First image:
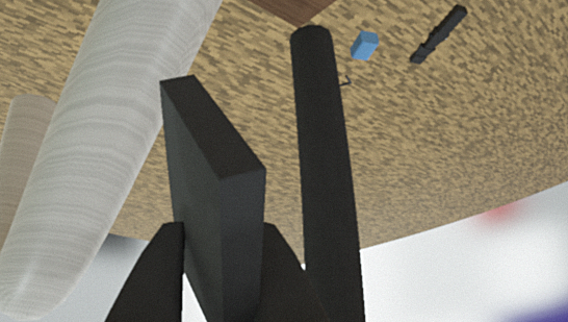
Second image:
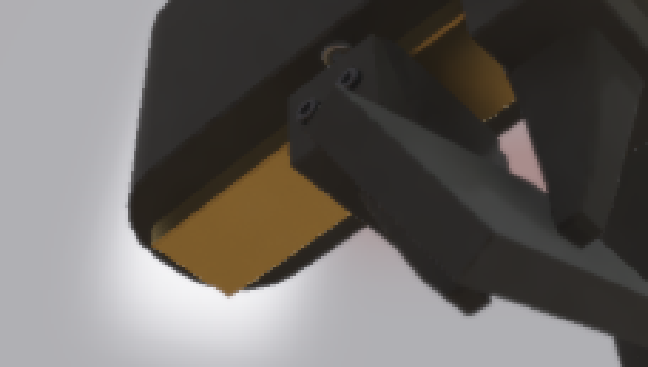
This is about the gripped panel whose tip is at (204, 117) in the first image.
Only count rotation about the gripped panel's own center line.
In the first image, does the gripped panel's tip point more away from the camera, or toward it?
Toward
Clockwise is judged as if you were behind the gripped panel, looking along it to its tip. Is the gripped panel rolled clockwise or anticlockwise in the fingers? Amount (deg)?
Clockwise, 23°
